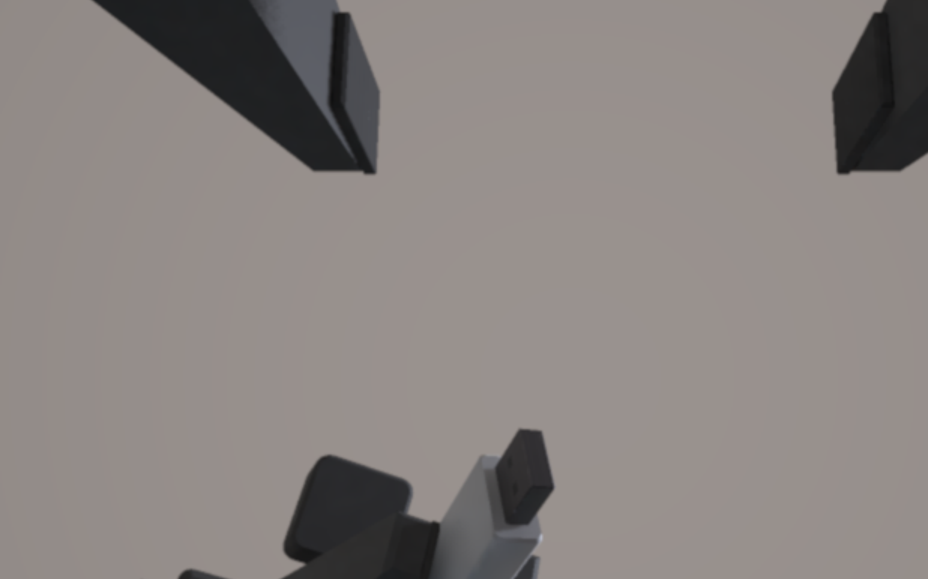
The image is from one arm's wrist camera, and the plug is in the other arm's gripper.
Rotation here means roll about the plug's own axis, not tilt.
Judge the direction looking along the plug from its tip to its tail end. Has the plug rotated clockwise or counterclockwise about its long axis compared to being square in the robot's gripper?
Counterclockwise
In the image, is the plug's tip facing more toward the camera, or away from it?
Toward
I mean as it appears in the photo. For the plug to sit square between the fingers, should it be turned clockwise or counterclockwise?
Clockwise
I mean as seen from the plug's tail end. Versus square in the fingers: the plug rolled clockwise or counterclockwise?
Clockwise
